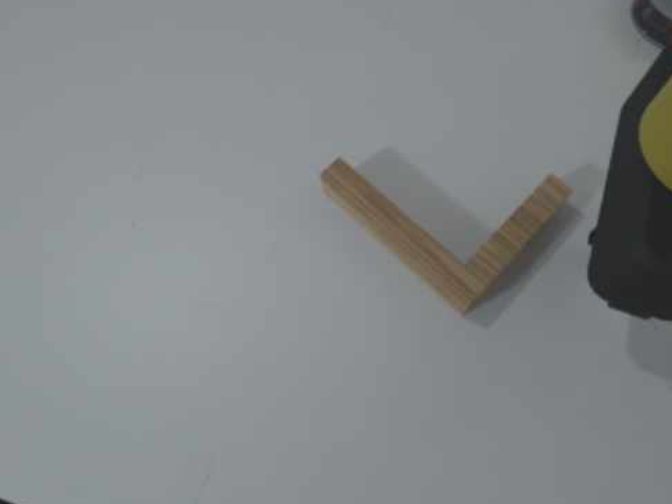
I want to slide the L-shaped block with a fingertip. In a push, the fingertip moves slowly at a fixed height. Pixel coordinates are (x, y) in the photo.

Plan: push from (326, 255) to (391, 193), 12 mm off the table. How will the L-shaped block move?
It slides, and turns clockwise by about 25° (seen from above).
